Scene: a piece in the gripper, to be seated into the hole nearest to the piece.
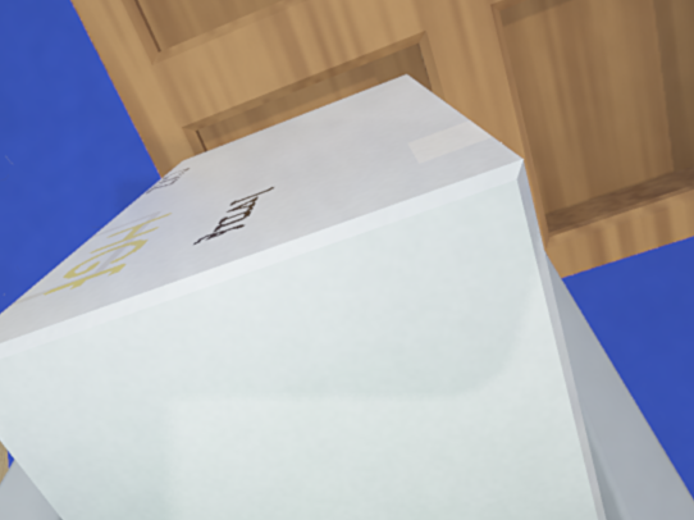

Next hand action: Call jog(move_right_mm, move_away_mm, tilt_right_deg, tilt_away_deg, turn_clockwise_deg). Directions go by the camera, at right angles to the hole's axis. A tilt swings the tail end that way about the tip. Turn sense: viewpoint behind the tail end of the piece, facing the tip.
jog(2.5, -0.2, 0, 0, 0)
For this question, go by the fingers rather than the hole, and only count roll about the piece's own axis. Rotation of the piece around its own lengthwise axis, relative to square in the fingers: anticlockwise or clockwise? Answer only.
anticlockwise
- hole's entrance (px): (344, 200)
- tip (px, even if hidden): (333, 226)
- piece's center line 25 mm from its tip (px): (331, 271)
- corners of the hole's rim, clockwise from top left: (193, 132), (420, 43), (482, 262), (284, 327)
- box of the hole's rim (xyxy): [193, 43, 482, 327]
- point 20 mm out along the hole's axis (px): (345, 226)
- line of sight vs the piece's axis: 18°
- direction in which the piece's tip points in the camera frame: [0.00, -0.43, 0.90]
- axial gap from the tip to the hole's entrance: 19 mm
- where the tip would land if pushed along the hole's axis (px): (334, 201)
